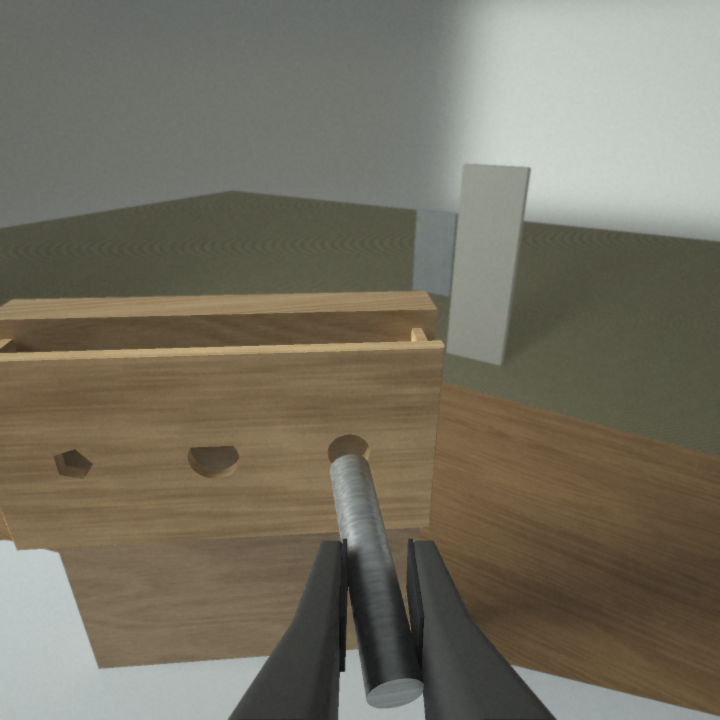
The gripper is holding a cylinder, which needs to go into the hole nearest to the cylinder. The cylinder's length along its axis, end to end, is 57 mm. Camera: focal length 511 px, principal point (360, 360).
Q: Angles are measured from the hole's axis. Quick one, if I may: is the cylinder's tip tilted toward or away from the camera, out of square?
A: Toward
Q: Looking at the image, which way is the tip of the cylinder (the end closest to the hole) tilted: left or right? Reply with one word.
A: left
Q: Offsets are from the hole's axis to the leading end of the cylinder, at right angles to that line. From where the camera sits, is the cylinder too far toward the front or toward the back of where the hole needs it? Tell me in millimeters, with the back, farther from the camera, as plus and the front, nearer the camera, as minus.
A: -2 mm
